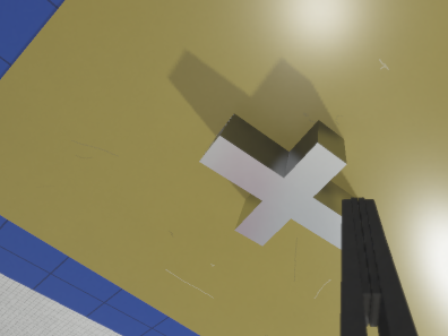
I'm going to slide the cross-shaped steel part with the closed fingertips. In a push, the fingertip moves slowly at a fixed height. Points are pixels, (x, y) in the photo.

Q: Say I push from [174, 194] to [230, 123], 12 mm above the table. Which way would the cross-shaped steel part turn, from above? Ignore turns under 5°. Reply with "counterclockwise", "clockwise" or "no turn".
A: clockwise
